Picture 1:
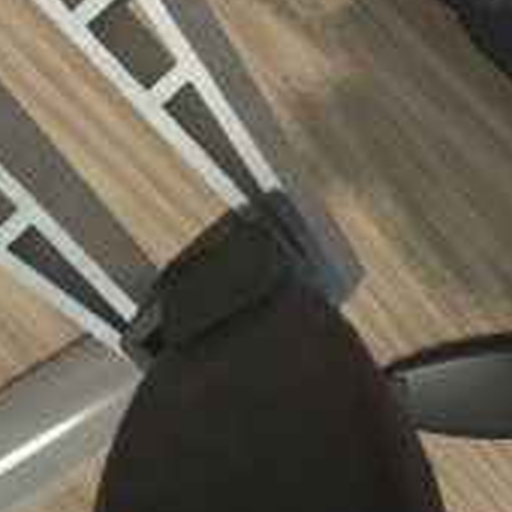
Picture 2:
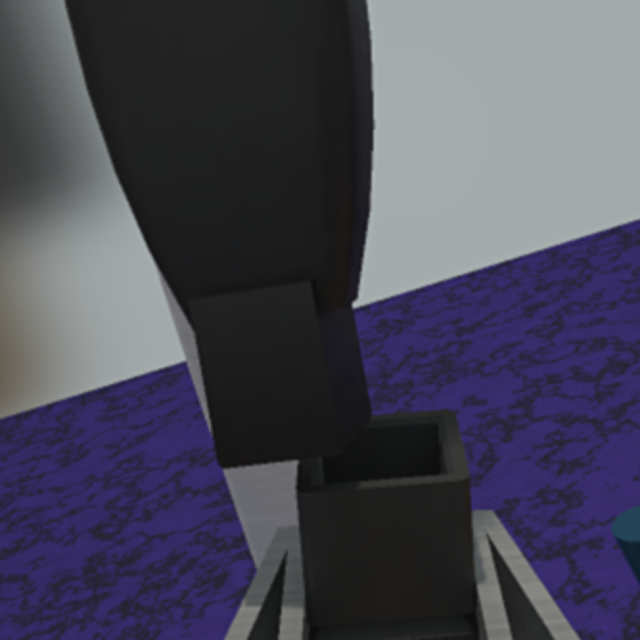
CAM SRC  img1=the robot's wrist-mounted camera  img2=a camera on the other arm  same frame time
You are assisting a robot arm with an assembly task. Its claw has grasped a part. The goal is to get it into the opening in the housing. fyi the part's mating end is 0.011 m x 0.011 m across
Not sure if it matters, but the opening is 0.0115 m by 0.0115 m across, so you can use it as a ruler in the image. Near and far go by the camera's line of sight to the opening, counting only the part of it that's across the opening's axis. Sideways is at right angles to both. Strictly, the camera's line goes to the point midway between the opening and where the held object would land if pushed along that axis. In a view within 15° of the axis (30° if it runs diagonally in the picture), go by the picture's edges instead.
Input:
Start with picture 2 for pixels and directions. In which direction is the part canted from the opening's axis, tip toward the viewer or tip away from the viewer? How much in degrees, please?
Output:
11° toward

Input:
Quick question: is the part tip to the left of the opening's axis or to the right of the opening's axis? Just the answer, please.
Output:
Left

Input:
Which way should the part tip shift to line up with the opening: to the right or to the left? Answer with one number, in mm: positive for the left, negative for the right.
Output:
-7

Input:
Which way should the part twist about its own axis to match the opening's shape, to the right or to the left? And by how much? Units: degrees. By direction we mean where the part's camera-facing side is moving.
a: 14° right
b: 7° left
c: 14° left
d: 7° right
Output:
a

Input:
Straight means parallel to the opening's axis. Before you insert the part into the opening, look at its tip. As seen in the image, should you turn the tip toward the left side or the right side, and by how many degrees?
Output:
The left side, 6 degrees

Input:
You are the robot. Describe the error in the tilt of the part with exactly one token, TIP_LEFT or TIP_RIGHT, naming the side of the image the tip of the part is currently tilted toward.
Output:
TIP_RIGHT

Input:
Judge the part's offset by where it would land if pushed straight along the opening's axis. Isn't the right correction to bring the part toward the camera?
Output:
No

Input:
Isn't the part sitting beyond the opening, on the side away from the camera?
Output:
No
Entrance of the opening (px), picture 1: (219, 351)
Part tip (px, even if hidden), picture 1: (239, 287)
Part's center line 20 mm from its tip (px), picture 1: (248, 382)
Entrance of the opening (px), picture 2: (380, 448)
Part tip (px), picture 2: (299, 444)
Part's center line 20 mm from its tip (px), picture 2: (259, 221)
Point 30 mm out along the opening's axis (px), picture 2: (357, 128)
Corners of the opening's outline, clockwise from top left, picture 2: (319, 426), (437, 417), (447, 471), (317, 482)
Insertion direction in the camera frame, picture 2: [0.06, 0.98, 0.18]
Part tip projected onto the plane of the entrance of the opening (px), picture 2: (301, 473)
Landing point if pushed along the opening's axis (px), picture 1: (244, 277)

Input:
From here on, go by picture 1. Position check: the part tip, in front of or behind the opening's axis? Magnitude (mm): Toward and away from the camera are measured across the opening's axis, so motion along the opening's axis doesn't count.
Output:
8 mm in front

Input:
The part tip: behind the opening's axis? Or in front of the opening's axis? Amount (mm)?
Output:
8 mm in front
